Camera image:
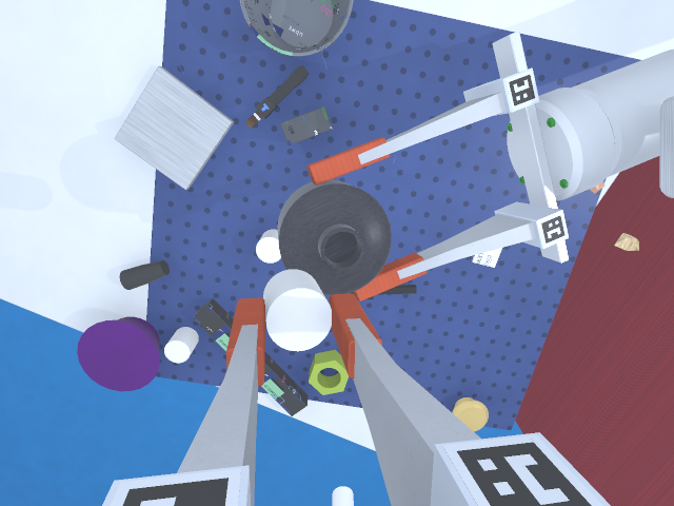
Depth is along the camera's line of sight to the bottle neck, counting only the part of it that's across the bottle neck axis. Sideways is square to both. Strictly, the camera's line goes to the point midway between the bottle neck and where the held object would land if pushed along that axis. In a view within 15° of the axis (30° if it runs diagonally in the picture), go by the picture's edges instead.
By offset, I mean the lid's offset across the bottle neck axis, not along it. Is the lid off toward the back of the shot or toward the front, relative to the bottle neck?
Toward the back
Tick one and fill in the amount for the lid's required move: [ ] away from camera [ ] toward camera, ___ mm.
Toward camera, 9 mm
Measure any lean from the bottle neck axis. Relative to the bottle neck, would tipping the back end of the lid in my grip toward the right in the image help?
No
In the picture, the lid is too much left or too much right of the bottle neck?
Too much left
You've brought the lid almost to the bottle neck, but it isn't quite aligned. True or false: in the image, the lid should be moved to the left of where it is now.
False
